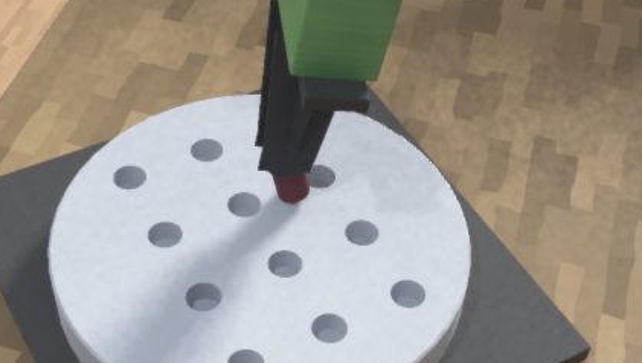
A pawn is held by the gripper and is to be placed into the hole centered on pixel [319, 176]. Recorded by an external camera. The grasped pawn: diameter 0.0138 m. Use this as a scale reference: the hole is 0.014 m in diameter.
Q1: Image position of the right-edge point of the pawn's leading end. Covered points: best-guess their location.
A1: [308, 190]

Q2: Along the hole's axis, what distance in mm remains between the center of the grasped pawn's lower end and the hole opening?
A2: 2.4 mm

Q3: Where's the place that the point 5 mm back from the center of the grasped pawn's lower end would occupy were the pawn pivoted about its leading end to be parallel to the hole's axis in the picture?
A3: [294, 183]

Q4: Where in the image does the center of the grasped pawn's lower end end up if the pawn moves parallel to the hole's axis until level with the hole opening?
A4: [293, 195]

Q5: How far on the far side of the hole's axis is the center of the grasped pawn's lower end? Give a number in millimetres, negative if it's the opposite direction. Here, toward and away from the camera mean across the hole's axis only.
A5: -11.8

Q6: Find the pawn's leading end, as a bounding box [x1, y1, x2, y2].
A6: [278, 180, 308, 203]

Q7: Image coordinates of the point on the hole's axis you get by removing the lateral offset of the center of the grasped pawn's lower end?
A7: [319, 172]

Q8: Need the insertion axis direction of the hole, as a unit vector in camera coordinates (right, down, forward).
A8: [-0.07, 0.64, 0.77]

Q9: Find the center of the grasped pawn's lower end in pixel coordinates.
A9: [293, 191]

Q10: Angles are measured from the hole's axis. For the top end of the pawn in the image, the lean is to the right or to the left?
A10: left

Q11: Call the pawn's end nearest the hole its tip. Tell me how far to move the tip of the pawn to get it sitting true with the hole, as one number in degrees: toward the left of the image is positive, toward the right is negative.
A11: 12°

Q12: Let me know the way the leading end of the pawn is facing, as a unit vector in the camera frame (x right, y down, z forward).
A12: [0.14, 0.62, 0.78]
